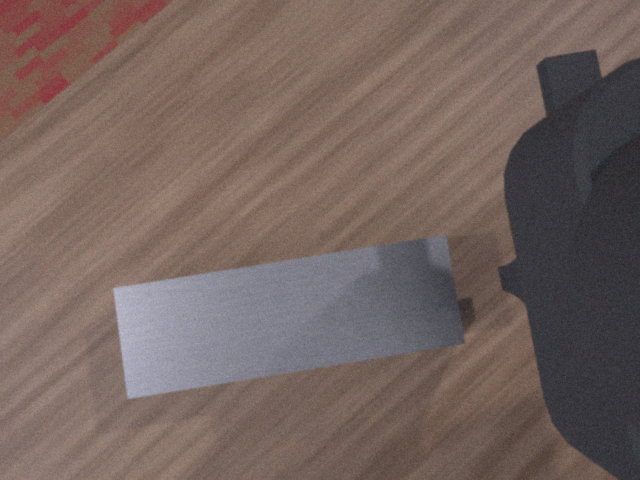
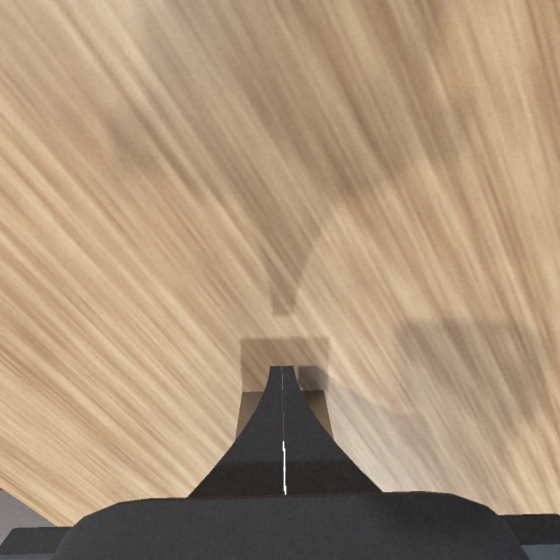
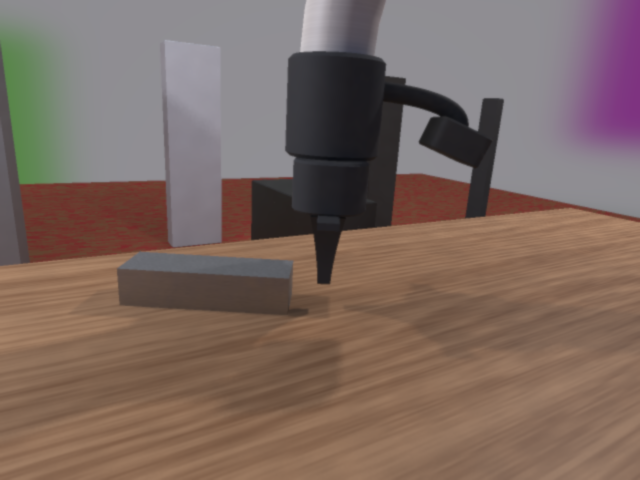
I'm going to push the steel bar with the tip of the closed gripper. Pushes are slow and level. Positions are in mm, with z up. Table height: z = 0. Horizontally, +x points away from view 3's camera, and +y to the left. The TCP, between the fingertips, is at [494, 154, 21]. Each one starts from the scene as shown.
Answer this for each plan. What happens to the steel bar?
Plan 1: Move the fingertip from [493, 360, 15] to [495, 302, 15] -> It slides along with almost no turn.
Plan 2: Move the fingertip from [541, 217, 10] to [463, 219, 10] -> It slides, and turns clockwise by about 45° (seen from above).
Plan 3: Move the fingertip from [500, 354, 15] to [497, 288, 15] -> It slides along with almost no turn.
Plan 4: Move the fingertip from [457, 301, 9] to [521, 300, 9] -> It slides, and turns clockwise by about 35° (seen from above).
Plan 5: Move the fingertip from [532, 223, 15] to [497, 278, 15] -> It slides, and turns counterclockwise by about 15° (seen from above).
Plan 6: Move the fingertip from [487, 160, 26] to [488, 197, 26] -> It slides along with almost no turn.
